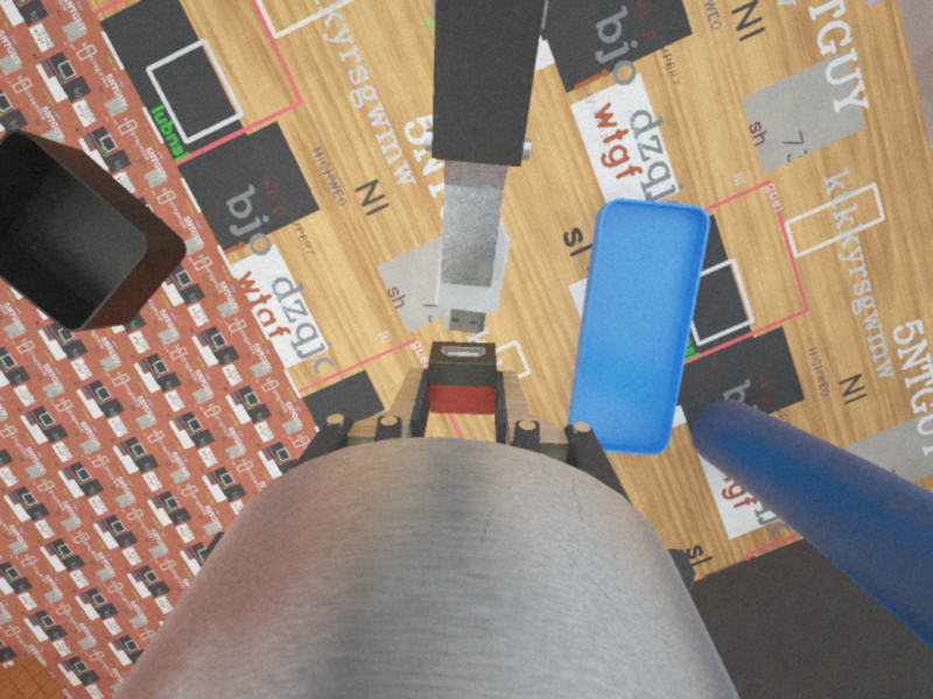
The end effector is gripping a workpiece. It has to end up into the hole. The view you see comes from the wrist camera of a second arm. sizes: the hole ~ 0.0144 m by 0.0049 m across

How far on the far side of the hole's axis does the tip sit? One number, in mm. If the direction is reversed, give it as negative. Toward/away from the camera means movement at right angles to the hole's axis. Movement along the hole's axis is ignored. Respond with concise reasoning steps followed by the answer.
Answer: Tip at (463, 329), hole at (463, 351)
Gap along the axis ≈ 9.3 mm
Pushed straight in, it lands at (462, 351)
Its miss has a component of 0.0 px away from the camera
Scale that way ≈ 1.51 px/mm
Offset = 0.0 / 1.51 = 0.0 mm
So: 0.0
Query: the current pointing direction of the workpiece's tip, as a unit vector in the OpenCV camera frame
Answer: [-0.12, 0.84, 0.53]
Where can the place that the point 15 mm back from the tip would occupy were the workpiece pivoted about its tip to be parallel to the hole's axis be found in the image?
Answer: (463, 289)
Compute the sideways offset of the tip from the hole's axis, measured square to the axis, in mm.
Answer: 0.1 mm
